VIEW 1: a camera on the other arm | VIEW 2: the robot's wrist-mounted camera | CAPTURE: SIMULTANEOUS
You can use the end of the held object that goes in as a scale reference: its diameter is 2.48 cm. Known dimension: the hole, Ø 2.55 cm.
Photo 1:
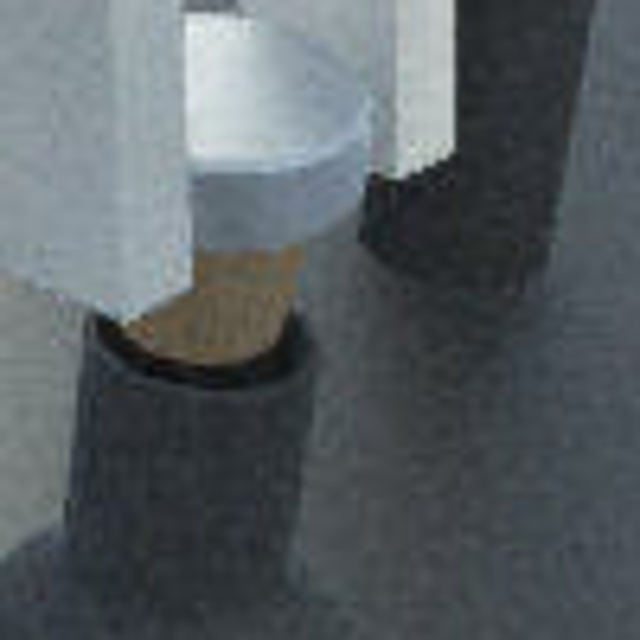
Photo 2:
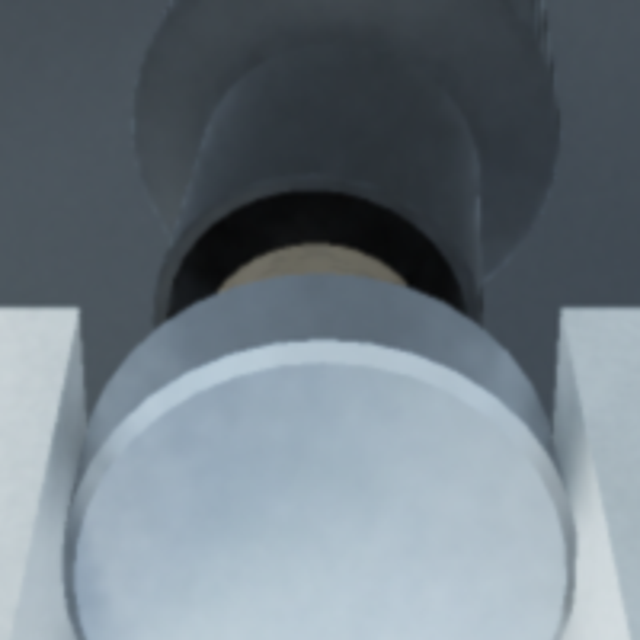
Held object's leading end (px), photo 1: (199, 315)
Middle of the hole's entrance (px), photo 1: (204, 333)
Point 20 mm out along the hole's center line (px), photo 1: (223, 180)
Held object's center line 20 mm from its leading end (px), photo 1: (211, 167)
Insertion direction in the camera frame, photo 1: [-0.10, 0.89, 0.45]
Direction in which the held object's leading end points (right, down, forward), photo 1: [-0.06, 0.85, 0.52]
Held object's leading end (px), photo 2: (314, 350)
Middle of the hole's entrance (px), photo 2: (316, 327)
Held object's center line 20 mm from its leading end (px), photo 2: (318, 489)
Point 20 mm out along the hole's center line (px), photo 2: (297, 466)
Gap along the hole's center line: 1.9 mm
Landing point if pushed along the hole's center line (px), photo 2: (316, 338)
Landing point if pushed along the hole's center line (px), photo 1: (198, 329)

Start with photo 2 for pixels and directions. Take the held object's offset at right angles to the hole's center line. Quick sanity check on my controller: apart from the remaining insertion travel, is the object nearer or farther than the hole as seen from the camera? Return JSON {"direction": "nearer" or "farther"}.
{"direction": "farther"}

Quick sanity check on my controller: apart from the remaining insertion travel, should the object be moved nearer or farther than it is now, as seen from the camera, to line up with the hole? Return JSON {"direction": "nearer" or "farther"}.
{"direction": "nearer"}

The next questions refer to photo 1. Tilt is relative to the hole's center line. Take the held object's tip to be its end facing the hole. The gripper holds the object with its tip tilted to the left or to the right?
The tip is tilted to the right.

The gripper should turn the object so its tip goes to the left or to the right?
So the tip goes to the left.
